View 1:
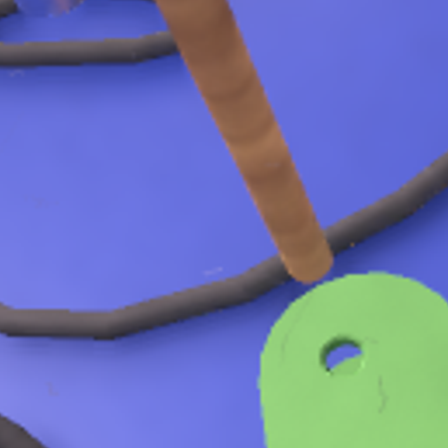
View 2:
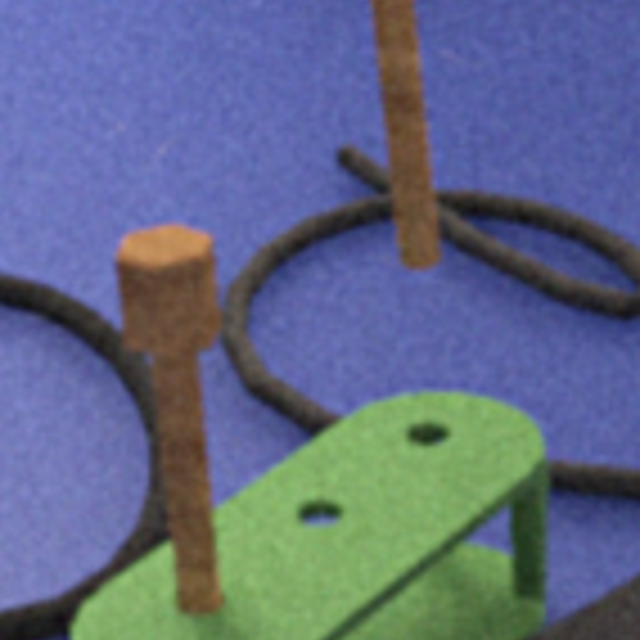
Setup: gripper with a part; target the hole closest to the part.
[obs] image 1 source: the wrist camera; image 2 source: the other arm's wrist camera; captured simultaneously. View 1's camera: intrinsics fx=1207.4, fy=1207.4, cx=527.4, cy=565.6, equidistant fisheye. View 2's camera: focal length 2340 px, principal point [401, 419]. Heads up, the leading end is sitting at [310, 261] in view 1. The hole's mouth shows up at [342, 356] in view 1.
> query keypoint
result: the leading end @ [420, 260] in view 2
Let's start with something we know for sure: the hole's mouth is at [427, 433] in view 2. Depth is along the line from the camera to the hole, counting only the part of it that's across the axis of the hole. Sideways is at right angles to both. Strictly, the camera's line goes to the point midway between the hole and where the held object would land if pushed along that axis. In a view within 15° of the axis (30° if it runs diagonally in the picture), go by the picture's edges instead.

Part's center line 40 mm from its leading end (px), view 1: [217, 56]
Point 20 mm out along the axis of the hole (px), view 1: [317, 284]
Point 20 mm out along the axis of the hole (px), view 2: [421, 298]
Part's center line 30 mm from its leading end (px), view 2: [396, 38]
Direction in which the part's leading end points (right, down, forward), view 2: [0.10, 0.85, 0.51]
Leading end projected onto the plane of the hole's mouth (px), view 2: [427, 433]
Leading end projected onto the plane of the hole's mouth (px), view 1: [342, 356]
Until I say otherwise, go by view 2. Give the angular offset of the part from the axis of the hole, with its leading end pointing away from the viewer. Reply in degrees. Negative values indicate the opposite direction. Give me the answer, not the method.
1
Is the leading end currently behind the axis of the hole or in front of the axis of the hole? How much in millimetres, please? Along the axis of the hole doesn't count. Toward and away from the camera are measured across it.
0 mm
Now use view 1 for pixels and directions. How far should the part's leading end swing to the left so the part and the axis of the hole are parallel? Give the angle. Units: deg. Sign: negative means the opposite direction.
3
